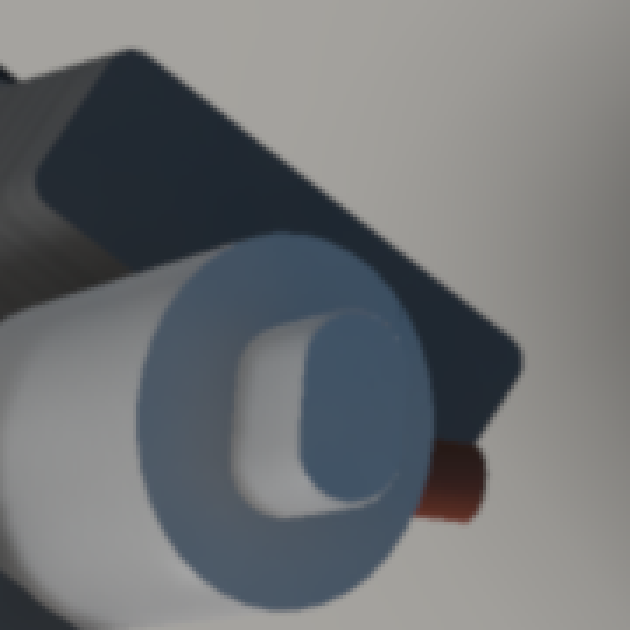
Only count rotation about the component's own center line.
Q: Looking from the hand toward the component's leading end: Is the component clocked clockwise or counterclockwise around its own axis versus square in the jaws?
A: clockwise
